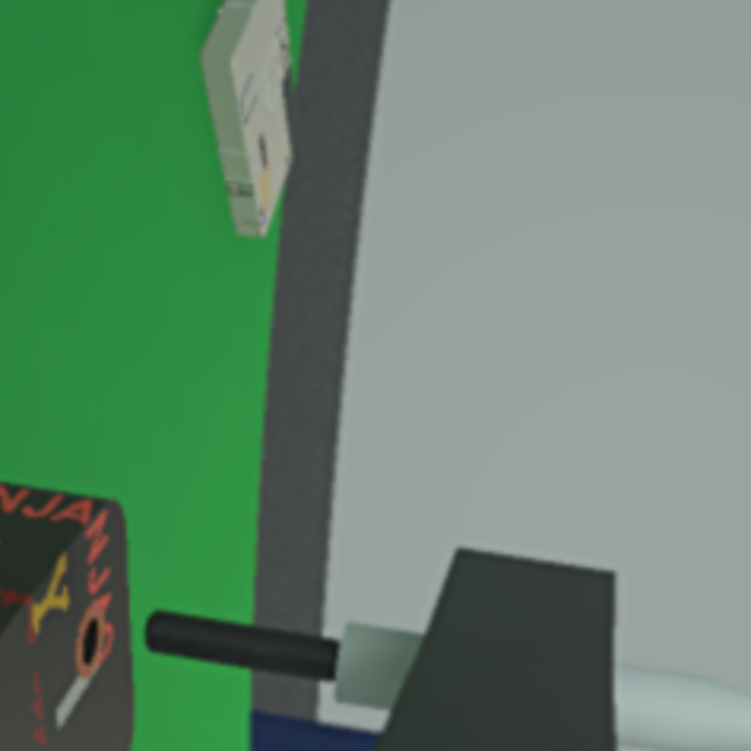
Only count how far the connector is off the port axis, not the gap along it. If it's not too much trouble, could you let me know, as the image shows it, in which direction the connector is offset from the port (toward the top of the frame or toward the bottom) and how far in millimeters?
Toward the top of the frame, 2 mm
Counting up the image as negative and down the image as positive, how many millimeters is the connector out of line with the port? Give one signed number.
-2 mm
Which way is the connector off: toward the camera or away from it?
Toward the camera, 1 mm.
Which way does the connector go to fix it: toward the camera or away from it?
Away from the camera, 1 mm.
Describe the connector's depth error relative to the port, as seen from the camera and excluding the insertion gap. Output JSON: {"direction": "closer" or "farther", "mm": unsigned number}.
{"direction": "closer", "mm": 1}
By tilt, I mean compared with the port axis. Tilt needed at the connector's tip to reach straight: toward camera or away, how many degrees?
Away, 2°
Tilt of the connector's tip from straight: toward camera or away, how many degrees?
Toward, 2°
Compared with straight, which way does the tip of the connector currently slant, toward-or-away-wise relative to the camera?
Toward the camera
